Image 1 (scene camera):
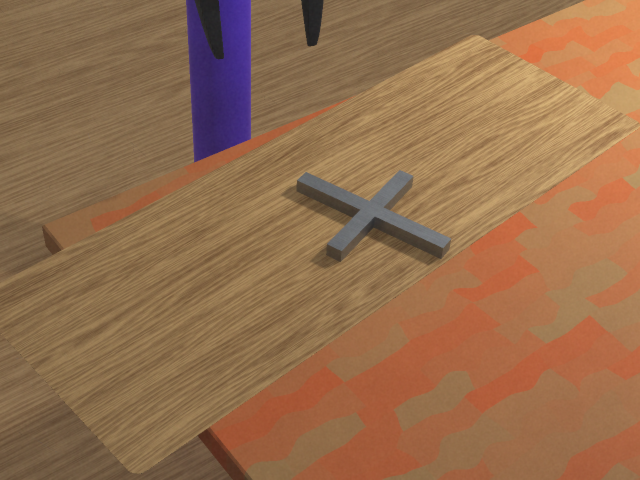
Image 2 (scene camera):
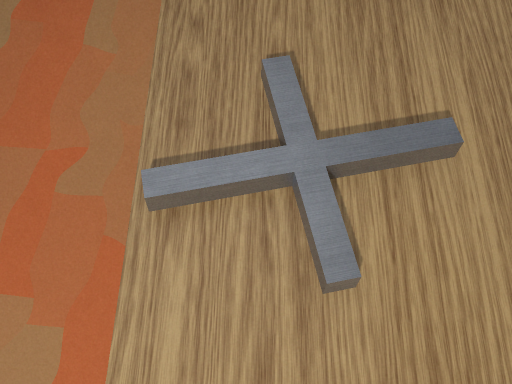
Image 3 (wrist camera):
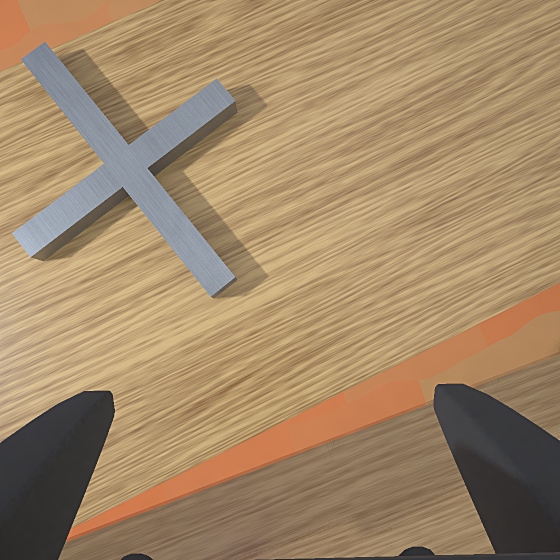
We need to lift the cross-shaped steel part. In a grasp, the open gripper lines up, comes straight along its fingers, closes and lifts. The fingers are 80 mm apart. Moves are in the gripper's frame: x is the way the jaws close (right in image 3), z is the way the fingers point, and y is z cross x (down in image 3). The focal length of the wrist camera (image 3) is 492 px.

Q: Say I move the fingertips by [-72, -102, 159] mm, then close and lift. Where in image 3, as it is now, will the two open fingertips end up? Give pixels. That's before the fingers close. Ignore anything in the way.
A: [37, 40] and [202, 38]

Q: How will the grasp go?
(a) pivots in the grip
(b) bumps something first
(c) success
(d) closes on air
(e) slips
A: d

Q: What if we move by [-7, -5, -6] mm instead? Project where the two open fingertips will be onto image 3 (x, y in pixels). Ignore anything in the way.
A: [72, 397] and [413, 390]

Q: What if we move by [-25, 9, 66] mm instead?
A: [103, 326] and [313, 323]
